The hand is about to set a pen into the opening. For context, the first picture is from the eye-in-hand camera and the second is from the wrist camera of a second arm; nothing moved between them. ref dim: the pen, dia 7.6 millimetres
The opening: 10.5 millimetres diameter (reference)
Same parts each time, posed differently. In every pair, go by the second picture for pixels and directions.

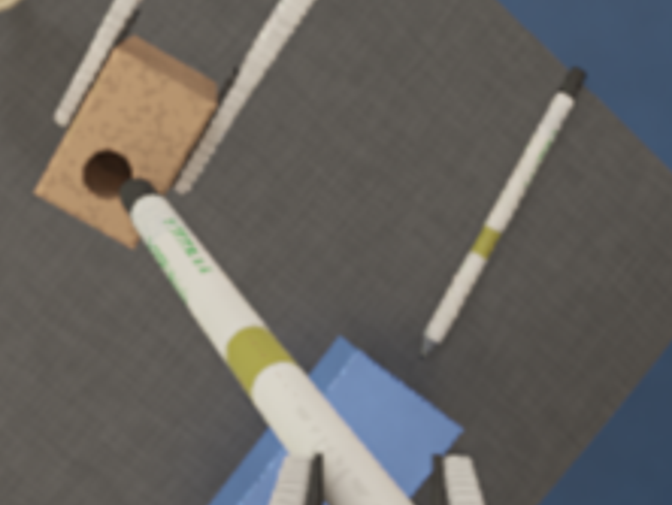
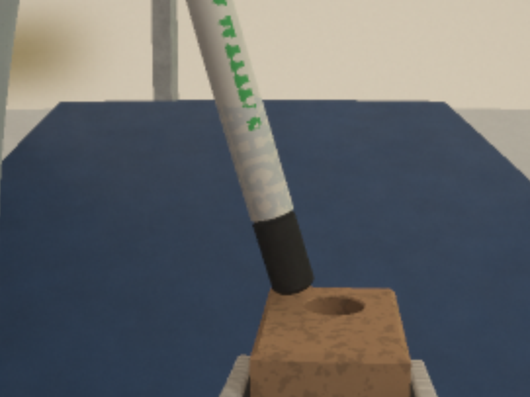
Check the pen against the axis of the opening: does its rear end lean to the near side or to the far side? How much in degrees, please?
near side, 1.5 degrees

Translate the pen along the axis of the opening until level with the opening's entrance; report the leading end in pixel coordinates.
(294, 303)

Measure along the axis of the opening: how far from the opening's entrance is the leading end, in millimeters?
2.8 mm

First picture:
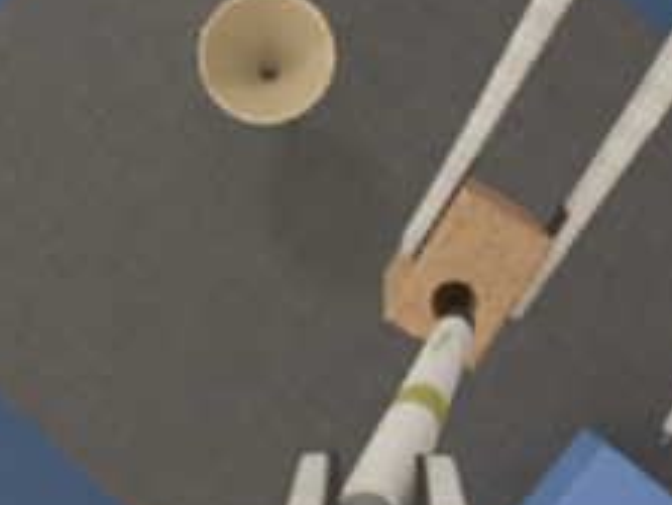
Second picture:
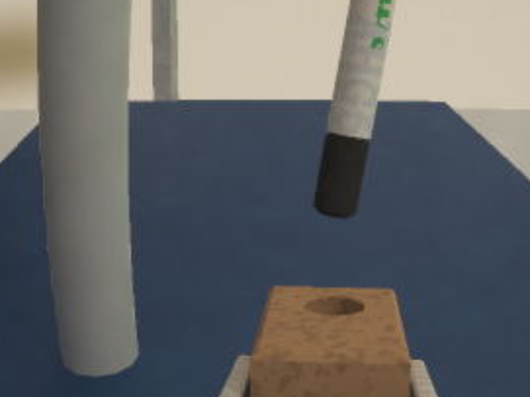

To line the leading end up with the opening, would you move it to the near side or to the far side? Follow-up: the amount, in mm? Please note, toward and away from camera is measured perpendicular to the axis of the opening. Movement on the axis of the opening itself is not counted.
near side, 1.0 mm

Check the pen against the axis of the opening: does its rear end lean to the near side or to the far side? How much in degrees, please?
far side, 0.3 degrees

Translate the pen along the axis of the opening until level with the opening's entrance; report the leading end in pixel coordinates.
(331, 302)

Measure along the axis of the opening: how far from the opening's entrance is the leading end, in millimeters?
16.2 mm

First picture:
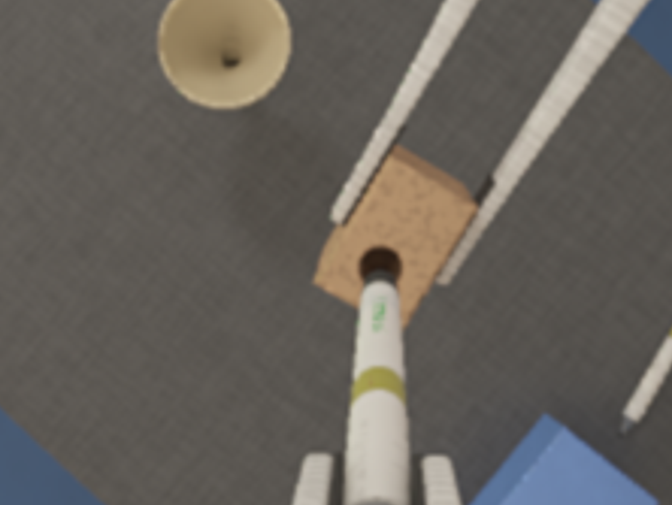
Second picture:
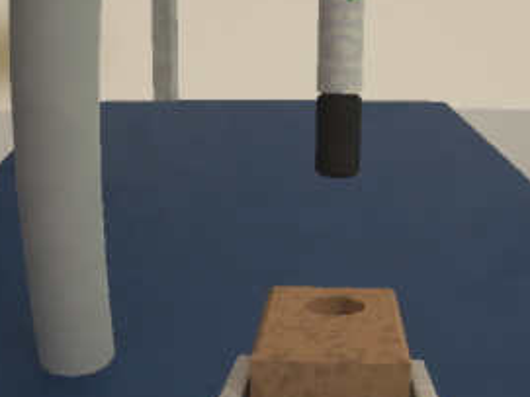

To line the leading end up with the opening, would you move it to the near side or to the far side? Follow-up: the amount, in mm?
0.0 mm

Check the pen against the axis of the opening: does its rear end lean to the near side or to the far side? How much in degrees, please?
0.0 degrees

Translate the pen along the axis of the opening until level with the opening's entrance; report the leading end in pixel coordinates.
(334, 304)

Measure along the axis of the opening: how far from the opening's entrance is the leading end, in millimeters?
23.1 mm

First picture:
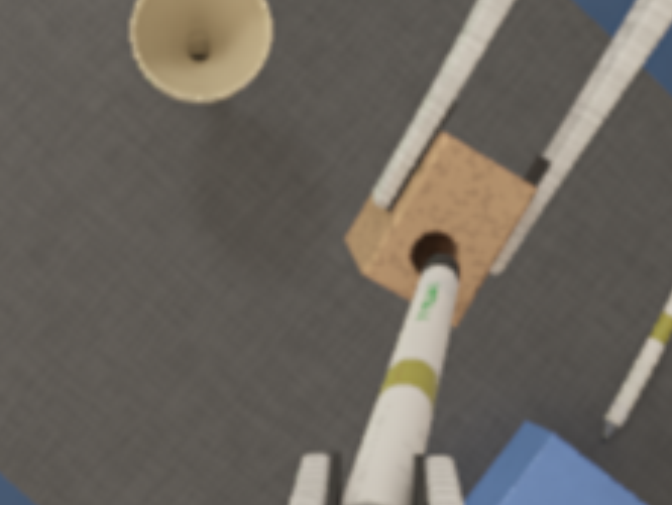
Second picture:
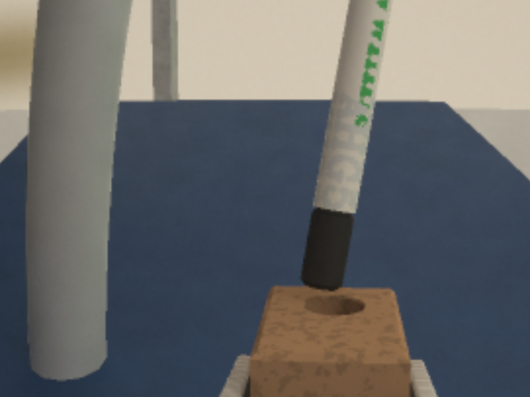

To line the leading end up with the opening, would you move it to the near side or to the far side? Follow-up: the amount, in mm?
near side, 1.6 mm

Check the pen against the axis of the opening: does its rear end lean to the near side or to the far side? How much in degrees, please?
far side, 8.7 degrees

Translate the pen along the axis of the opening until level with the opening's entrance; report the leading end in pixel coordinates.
(320, 301)

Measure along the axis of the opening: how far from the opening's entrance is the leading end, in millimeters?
2.7 mm
